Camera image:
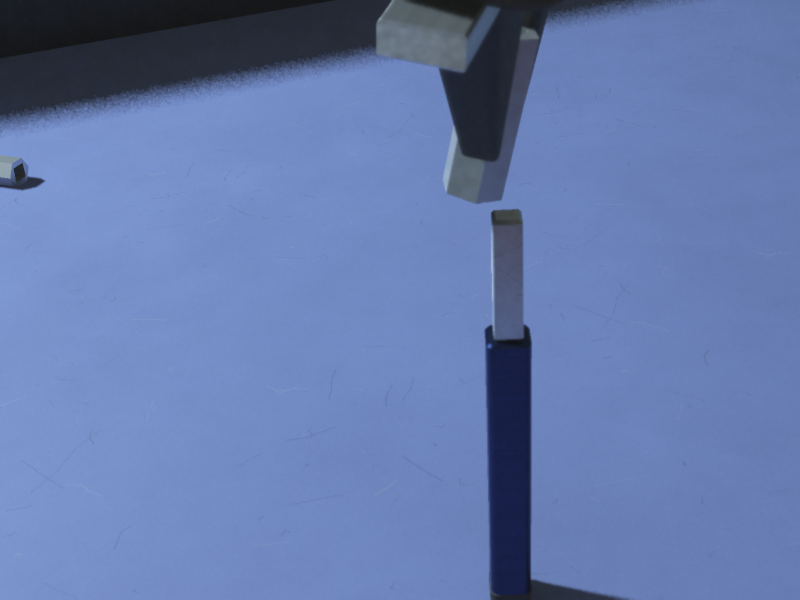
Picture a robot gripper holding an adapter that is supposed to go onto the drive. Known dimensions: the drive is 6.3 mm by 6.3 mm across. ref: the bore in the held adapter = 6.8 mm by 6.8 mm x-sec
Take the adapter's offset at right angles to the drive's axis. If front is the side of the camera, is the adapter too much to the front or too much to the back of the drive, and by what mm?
Too much to the back, 1.3 mm.
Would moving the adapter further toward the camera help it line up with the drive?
Yes
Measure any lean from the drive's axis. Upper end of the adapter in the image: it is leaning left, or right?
right
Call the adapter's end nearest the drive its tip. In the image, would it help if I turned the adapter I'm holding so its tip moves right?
Yes
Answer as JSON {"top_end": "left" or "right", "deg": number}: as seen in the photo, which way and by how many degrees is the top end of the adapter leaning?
{"top_end": "right", "deg": 13}
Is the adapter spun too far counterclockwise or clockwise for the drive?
Clockwise
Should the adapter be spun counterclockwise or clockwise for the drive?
Counterclockwise
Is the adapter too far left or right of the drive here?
left
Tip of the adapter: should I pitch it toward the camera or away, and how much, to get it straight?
Away, 2°
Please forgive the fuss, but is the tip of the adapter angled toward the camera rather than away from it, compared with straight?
Yes
